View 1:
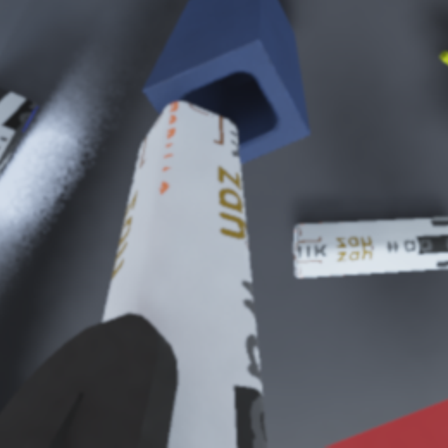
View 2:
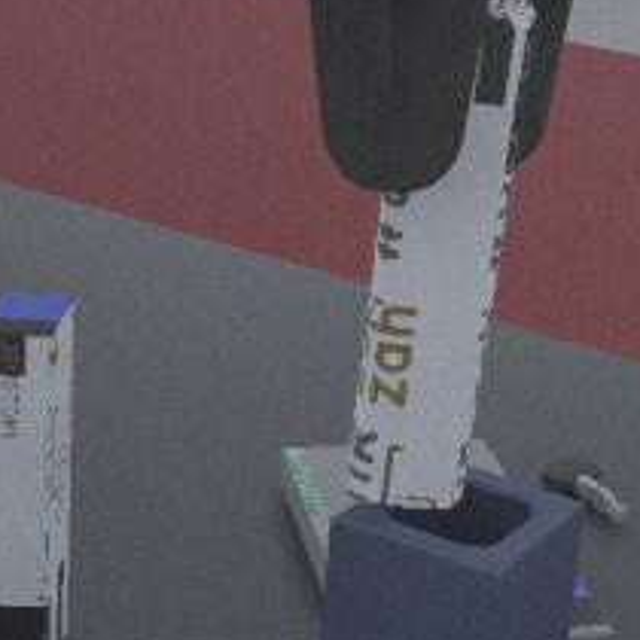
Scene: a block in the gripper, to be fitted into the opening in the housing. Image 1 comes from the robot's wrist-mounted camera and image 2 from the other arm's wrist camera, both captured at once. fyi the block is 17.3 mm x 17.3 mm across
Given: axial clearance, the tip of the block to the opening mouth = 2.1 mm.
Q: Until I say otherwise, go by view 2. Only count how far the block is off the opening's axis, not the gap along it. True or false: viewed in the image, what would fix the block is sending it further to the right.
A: True

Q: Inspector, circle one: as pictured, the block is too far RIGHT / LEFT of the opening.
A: Left

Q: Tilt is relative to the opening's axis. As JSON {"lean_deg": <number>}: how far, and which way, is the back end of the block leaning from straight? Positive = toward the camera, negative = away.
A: {"lean_deg": 6}

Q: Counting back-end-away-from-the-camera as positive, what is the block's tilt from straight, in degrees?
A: -6 degrees

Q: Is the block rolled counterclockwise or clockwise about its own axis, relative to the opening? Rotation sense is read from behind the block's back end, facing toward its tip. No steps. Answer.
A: counterclockwise

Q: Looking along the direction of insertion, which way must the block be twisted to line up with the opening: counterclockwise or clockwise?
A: clockwise

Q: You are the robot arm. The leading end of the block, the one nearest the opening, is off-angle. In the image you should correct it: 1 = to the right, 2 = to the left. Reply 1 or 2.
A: 1

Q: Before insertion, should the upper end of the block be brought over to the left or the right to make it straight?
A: left

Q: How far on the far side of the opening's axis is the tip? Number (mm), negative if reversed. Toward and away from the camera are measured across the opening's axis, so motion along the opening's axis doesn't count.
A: 4.7

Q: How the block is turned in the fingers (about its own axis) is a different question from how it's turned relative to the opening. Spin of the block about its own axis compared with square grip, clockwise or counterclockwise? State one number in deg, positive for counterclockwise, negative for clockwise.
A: 31
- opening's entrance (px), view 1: [230, 114]
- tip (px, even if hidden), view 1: [189, 138]
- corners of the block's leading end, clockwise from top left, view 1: [174, 99], [237, 125], [203, 174], [139, 152]
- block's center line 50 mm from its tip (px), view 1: [174, 382]
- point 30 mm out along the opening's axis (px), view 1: [217, 213]
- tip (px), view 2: [404, 477]
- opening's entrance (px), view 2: [462, 508]
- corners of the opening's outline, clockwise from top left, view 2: [379, 513], [442, 471], [542, 504], [484, 549]
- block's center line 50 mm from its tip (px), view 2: [446, 180]
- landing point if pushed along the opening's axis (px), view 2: [403, 490]
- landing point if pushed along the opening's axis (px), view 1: [191, 133]
